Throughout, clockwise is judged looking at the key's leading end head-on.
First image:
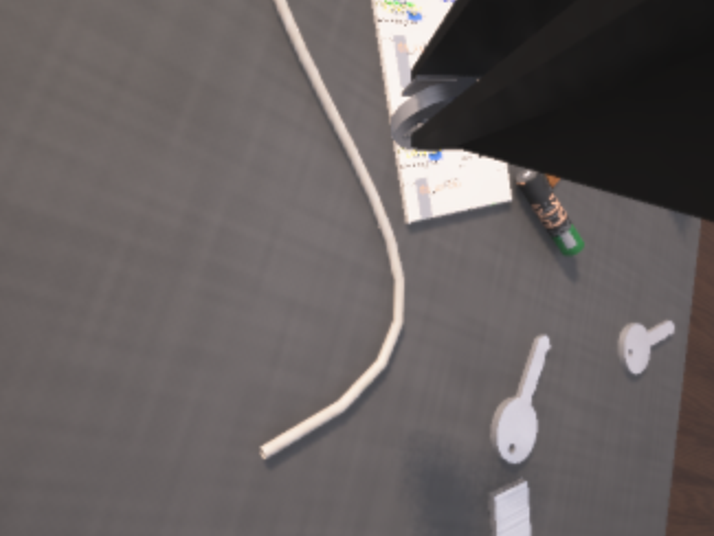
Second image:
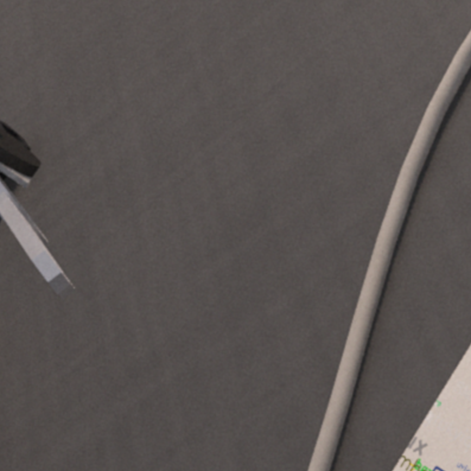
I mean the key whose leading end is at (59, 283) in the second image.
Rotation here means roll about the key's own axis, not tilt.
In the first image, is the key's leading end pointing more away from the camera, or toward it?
Away
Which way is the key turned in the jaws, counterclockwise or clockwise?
Clockwise
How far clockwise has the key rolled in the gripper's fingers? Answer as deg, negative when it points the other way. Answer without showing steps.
+19.2
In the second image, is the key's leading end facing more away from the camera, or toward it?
Toward
